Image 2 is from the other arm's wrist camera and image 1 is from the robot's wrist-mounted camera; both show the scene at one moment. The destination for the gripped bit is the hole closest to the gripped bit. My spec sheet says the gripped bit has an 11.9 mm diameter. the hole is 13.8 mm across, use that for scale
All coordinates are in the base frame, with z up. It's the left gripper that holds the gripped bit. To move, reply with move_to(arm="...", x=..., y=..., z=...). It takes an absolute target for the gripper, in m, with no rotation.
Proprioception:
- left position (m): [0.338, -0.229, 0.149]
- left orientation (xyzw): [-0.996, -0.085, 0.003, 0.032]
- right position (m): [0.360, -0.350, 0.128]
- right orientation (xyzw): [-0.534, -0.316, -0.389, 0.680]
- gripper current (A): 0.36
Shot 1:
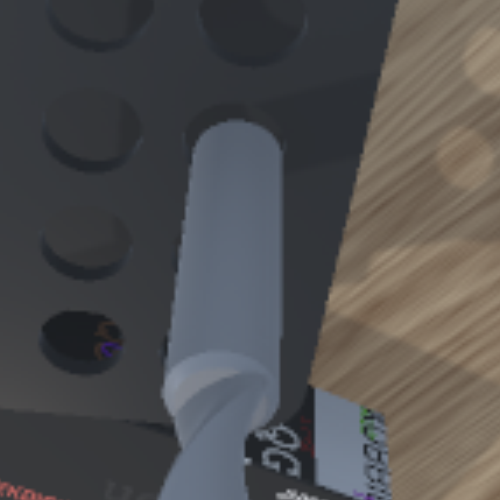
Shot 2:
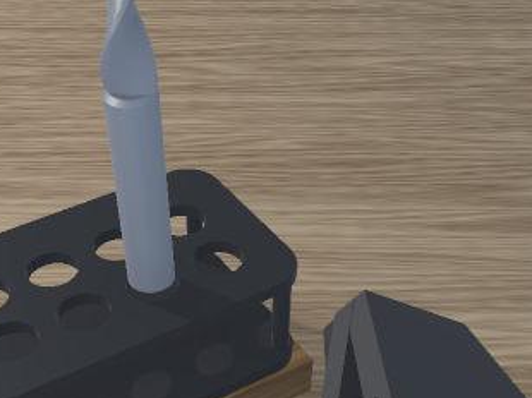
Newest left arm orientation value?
[-0.996, -0.085, 0.003, 0.032]
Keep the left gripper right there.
move_to(arm="left", x=0.338, y=-0.229, z=0.149)
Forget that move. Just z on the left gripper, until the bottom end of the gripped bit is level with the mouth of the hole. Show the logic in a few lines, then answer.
Now at [0.338, -0.229, 0.149]
Move by [0.000, 0.000, -0.002]
x: 0.338 + 0.000 = 0.338
y: -0.229 + 0.000 = -0.229
z: 0.149 - 0.002 = 0.147
=> move_to(arm="left", x=0.338, y=-0.229, z=0.147)
